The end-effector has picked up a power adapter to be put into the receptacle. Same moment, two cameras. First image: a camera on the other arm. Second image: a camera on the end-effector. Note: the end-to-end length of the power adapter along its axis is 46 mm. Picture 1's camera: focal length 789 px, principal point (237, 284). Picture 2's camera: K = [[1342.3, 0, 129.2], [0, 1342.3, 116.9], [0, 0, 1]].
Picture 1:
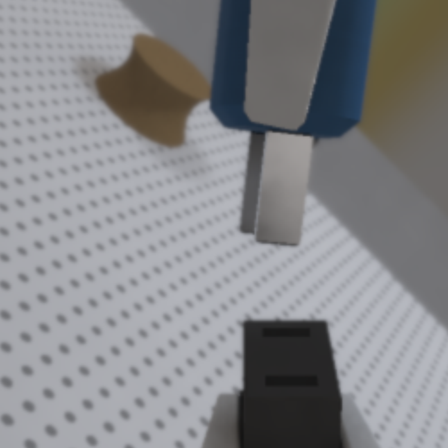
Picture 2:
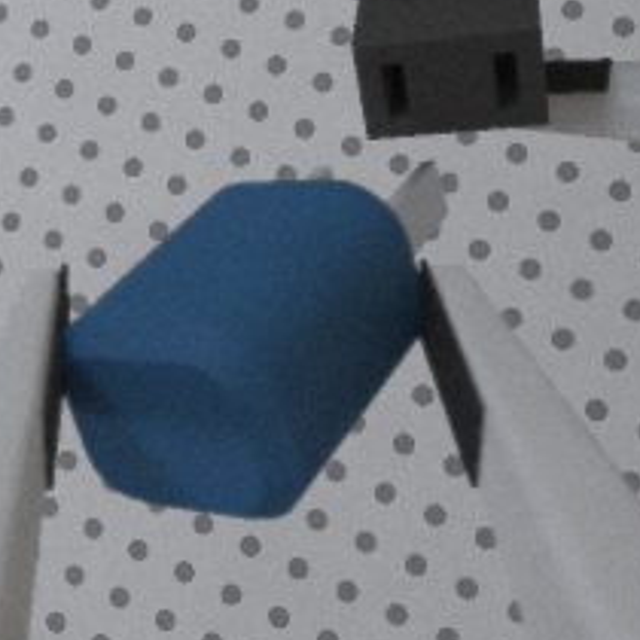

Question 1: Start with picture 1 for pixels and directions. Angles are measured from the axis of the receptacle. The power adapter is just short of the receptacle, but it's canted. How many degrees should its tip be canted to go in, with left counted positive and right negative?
-5°
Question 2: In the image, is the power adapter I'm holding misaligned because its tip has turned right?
No
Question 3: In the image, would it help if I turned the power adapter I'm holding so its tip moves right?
Yes
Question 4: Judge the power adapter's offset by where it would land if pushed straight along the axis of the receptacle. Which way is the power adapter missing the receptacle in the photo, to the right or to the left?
It's missing it to the left.
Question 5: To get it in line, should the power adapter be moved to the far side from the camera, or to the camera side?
To the camera side, 7 mm.
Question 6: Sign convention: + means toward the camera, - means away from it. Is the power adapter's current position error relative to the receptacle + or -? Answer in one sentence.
The error is -.
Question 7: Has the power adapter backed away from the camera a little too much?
Yes
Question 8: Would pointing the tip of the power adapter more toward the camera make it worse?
Yes
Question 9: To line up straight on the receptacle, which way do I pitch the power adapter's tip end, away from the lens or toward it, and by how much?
Away from the lens, 20°
